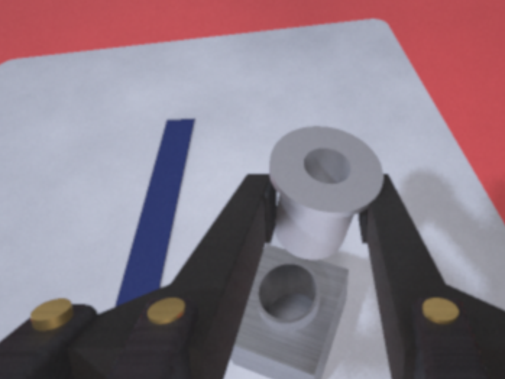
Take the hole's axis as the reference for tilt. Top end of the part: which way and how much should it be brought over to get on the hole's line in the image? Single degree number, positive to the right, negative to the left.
-11°
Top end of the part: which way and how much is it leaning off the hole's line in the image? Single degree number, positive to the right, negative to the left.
11°
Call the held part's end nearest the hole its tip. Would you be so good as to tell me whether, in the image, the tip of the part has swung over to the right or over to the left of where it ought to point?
It has swung 11° over to the left.
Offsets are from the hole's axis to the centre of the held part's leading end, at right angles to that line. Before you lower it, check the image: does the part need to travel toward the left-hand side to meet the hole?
Yes
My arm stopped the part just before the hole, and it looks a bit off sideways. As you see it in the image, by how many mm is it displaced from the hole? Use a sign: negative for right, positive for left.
-9.9 mm
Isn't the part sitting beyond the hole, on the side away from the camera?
No
